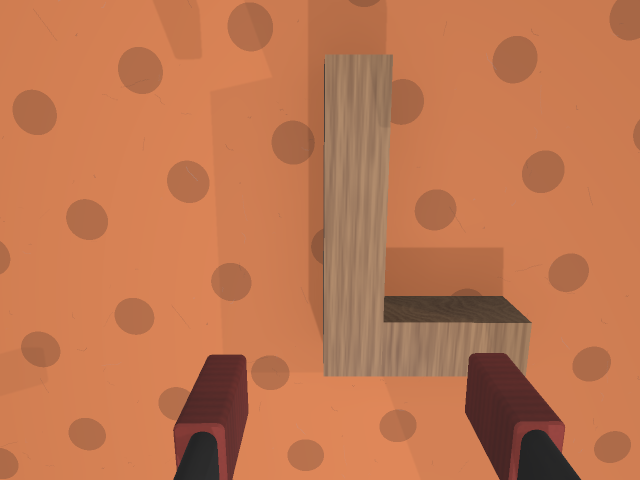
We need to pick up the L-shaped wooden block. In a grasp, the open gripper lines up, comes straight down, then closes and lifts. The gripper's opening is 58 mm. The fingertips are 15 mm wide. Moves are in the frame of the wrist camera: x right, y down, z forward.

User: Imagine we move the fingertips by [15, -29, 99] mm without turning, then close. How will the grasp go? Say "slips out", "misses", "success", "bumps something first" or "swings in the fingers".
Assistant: success

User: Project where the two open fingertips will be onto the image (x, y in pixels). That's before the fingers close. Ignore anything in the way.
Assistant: [311, 260] and [433, 260]

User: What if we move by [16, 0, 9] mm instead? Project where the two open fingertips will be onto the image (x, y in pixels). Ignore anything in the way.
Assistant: [308, 375] and [511, 374]

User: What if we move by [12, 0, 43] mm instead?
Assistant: [298, 347] and [461, 347]

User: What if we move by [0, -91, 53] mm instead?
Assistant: [269, 100] and [422, 100]

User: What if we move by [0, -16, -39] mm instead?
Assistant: [215, 362] and [531, 360]

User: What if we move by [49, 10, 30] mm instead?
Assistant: [409, 388] and [585, 387]

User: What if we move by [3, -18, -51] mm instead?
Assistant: [216, 369] and [584, 367]

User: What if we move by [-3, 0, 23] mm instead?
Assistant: [250, 362] and [435, 361]
